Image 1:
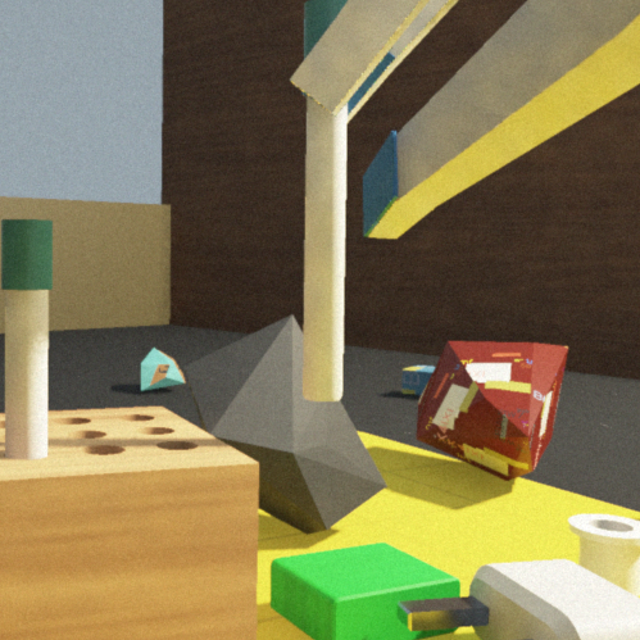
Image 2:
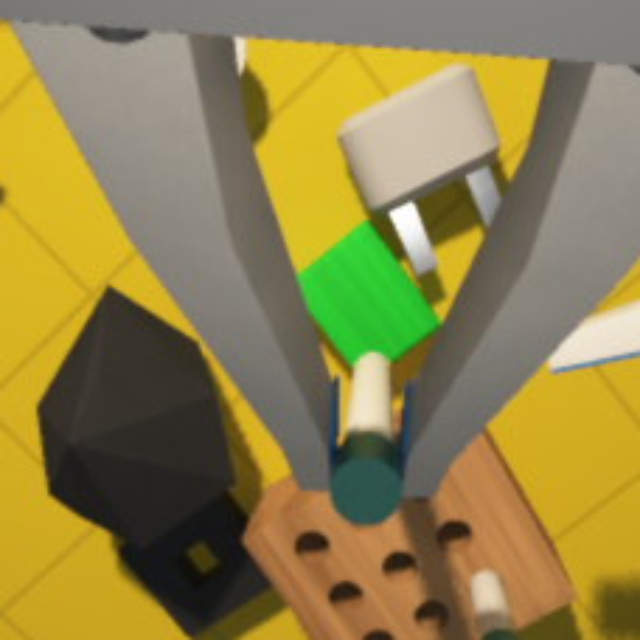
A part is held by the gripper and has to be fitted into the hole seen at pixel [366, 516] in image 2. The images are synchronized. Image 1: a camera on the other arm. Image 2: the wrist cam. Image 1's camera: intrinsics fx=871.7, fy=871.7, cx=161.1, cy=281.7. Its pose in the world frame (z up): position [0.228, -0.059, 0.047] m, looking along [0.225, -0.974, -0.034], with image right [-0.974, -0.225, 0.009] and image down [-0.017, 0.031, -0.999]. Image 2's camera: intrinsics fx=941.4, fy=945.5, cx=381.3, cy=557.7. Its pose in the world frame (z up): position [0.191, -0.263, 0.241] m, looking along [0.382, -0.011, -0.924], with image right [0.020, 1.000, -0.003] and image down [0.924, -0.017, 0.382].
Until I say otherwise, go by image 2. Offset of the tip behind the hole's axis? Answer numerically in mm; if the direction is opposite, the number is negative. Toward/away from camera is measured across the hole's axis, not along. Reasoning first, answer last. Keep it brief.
Image 2: tip at [372, 371], hole at [366, 516]
Image 1: tip at [322, 398], hole at [155, 430]
Let g be the gap along the axis, d the offset away from image 2's camera, and s the offset to the right in image 2
s ≈ -0.5 mm
In image 2 it looks -35.1 mm out along the axis: 0.34 g + 0.94 d = -35.1
In image 1 it looks 7.8 mm out along the axis: 0.98 g + 0.06 d - 0.19 s = 7.8
Solving: g = 10.4 mm, d = -41.1 mm
Final answer: -41.1
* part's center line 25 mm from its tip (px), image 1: [323, 292]
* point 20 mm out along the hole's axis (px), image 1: [156, 350]
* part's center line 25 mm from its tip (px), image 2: [371, 394]
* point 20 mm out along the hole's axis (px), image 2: [365, 543]
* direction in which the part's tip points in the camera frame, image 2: [0.00, -0.38, 0.92]
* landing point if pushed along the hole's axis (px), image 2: [373, 362]
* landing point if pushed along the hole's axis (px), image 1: [321, 442]
